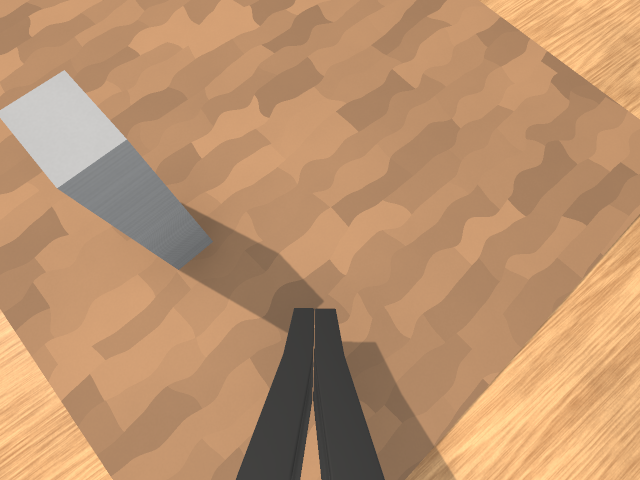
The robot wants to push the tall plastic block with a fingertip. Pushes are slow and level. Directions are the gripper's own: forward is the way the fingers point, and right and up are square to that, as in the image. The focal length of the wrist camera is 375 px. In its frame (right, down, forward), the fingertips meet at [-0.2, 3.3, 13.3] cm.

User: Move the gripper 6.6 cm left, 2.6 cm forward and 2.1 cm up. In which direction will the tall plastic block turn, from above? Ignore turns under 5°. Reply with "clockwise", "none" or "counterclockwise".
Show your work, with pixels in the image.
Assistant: The push goes from [314, 332] to [141, 238].
In the image, it goes mostly left.
The center of mass is at [136, 196]. Projected to the push's height, it's at [159, 217].
The push's line passes below the center of mass.
Pushing left, below the center of mass, turns it clockwise.
Answer: clockwise
